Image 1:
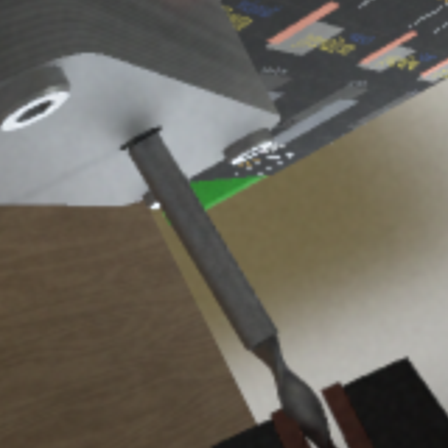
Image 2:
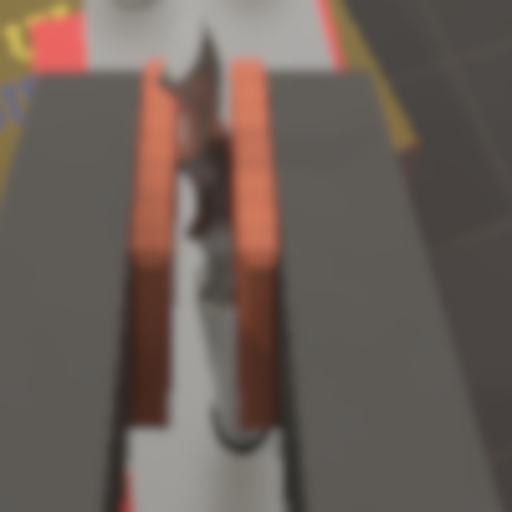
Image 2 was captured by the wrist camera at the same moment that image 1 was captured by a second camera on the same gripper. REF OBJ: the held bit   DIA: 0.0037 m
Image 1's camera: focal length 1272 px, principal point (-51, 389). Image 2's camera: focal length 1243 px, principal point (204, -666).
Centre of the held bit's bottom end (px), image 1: (141, 140)
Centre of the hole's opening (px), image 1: (140, 138)
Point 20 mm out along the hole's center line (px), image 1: (228, 312)
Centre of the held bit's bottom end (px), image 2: (242, 414)
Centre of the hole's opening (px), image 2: (241, 415)
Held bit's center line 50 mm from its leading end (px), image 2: (190, 82)
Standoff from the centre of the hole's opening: 0.3 mm
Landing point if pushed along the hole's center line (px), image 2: (242, 416)
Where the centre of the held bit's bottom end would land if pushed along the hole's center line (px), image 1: (140, 138)
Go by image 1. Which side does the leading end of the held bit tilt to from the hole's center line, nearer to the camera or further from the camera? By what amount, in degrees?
Further, 1.2°
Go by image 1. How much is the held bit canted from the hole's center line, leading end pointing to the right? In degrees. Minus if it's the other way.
-4.1
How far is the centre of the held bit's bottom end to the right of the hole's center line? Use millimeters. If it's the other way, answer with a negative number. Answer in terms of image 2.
0.0
